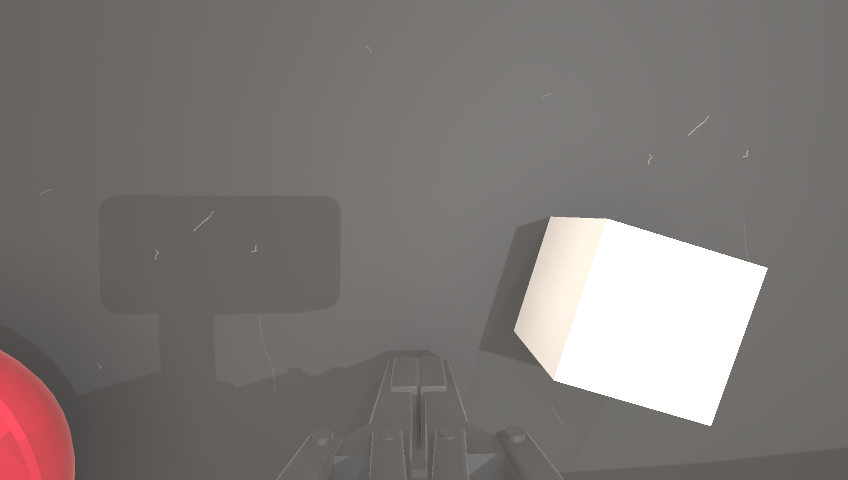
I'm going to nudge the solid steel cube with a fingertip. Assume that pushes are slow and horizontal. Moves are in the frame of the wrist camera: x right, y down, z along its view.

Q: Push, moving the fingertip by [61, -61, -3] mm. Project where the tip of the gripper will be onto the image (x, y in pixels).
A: [591, 214]

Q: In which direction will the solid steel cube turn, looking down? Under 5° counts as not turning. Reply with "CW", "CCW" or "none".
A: CW
